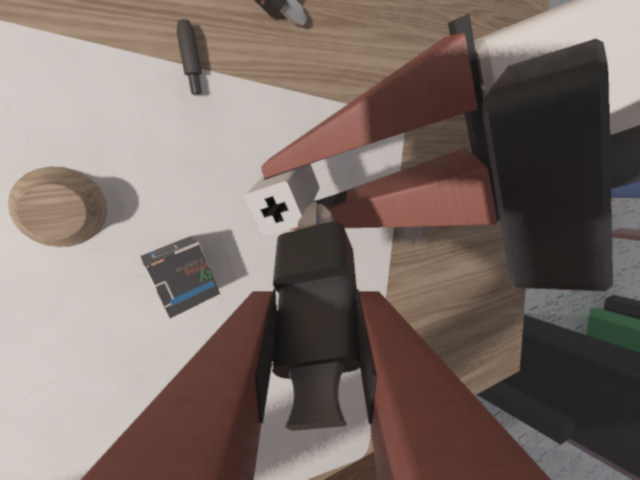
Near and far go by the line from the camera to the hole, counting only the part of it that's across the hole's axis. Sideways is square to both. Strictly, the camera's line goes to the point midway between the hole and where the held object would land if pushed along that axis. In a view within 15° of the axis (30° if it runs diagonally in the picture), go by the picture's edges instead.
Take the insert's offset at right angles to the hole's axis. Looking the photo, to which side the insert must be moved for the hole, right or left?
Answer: Left
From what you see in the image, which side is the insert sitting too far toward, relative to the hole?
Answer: The right
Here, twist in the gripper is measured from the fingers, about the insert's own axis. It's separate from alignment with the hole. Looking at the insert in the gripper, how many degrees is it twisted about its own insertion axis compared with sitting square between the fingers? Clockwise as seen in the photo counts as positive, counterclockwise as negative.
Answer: -19°
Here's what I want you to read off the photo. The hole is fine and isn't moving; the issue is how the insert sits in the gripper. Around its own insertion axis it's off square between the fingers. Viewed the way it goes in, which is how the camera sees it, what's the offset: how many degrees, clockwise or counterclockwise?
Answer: 19 degrees counterclockwise
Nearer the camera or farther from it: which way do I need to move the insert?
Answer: Farther from it.
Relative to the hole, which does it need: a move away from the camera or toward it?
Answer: away
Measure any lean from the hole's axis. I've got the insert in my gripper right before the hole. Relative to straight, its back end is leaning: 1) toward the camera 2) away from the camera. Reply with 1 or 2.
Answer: 2
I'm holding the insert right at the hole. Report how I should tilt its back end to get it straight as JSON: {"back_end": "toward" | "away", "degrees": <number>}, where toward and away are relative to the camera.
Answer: {"back_end": "toward", "degrees": 13}
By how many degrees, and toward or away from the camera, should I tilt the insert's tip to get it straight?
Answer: 13 degrees, away from the camera.
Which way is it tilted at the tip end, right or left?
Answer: left
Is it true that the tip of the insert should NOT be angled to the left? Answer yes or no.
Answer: yes
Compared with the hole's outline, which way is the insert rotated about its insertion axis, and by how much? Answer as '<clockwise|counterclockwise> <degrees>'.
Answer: clockwise 4
